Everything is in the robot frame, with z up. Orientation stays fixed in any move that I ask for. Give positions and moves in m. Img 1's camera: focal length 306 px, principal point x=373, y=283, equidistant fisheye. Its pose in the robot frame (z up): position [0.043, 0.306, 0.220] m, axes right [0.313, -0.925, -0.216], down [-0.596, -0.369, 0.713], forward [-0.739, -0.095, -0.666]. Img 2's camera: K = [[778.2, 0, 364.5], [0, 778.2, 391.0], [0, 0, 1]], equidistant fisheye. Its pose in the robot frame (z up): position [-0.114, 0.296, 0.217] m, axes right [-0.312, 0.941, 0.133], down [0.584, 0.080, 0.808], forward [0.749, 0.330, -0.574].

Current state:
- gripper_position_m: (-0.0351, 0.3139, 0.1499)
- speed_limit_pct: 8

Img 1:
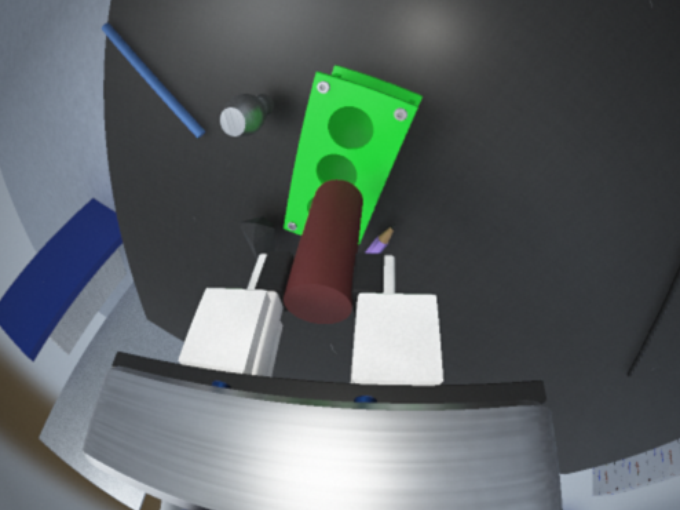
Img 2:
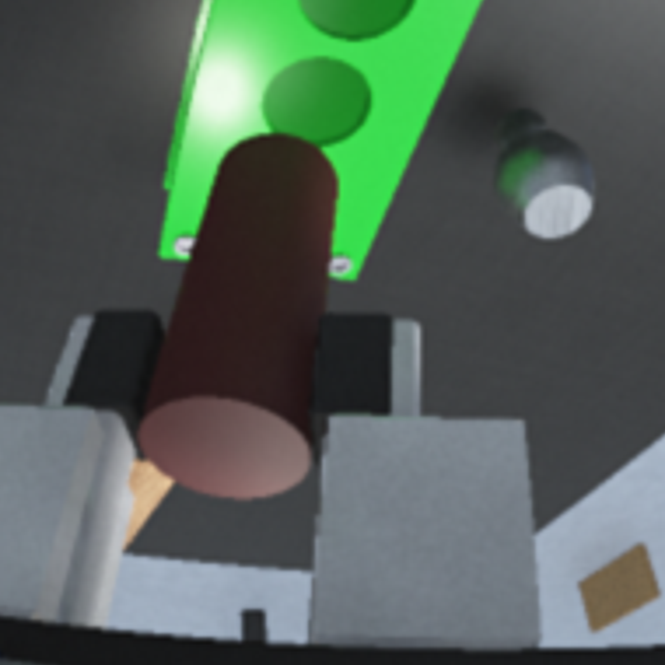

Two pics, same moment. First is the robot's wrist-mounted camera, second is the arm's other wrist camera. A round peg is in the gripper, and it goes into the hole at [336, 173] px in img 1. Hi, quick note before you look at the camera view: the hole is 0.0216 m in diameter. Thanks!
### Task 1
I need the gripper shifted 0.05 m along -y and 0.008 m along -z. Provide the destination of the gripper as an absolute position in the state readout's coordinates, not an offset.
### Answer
(-0.0351, 0.2639, 0.1419)

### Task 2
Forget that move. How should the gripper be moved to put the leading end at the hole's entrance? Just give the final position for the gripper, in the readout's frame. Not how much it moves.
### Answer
(-0.0376, 0.3225, 0.1256)
